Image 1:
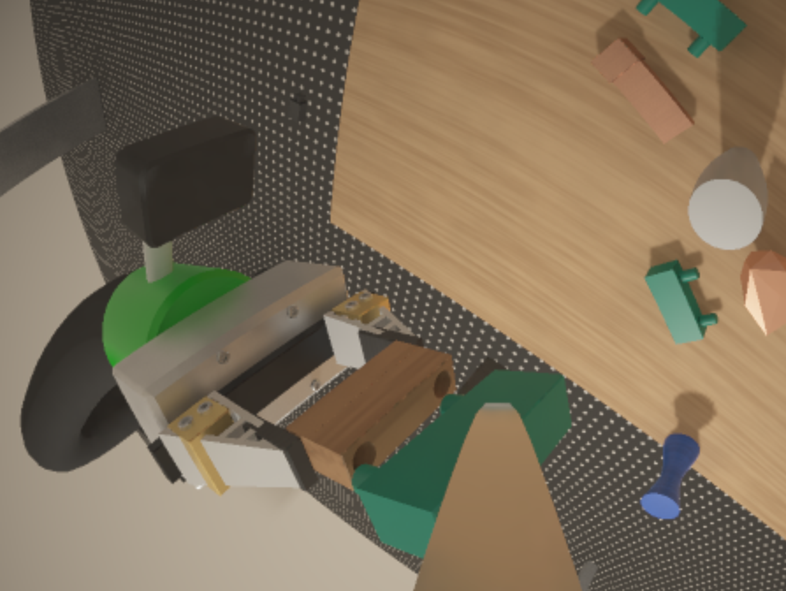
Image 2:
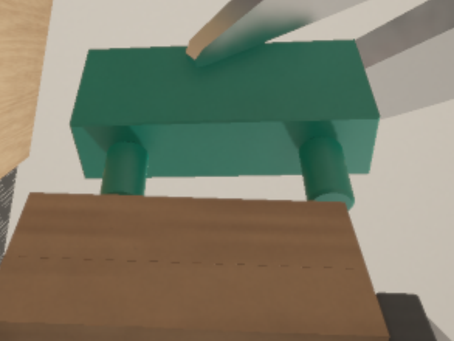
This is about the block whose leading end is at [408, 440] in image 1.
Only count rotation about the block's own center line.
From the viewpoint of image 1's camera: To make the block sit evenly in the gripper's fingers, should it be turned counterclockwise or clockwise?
clockwise
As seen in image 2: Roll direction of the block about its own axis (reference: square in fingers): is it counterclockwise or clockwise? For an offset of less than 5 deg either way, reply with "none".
clockwise
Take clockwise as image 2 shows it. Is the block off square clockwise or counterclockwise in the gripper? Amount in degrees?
6 deg clockwise
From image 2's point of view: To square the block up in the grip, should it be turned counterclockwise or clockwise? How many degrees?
6 deg counterclockwise
